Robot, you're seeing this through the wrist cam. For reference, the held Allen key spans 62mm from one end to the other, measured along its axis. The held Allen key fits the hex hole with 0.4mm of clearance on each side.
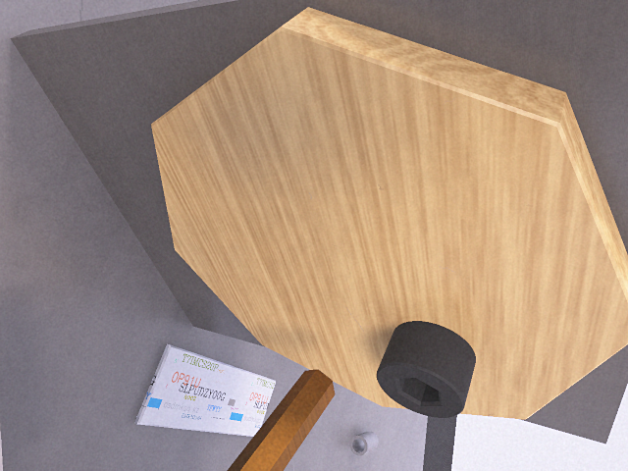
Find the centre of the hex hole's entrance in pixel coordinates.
(418,392)
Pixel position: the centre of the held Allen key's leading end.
(321,380)
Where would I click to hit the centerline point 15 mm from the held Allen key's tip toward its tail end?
(280,435)
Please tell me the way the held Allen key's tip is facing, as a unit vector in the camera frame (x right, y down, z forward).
[0.53, -0.51, 0.68]
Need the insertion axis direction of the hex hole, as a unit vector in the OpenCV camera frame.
[0.43, -0.65, 0.63]
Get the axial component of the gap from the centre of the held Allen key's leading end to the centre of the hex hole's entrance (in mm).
3.2
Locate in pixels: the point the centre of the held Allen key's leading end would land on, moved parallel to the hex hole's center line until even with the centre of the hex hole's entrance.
(327,368)
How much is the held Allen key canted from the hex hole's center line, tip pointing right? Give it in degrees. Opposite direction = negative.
8
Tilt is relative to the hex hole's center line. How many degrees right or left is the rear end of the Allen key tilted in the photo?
8° left.
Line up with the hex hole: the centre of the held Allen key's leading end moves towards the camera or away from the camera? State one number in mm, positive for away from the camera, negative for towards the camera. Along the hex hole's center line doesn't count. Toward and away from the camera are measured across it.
-8.3
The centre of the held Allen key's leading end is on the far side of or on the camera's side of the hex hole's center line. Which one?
Far side
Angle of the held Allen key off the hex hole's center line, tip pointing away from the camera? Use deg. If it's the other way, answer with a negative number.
7
